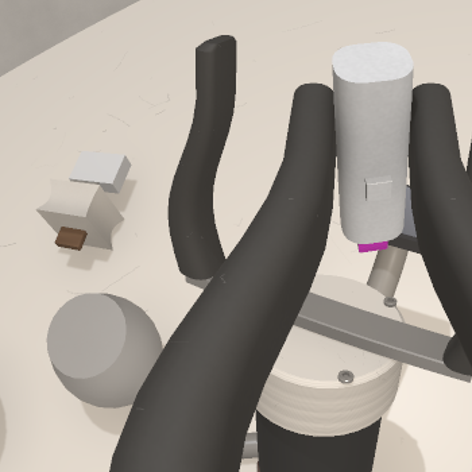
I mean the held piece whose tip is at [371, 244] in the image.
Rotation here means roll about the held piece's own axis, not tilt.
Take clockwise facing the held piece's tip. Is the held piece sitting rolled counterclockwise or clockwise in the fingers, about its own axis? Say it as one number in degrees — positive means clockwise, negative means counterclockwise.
11
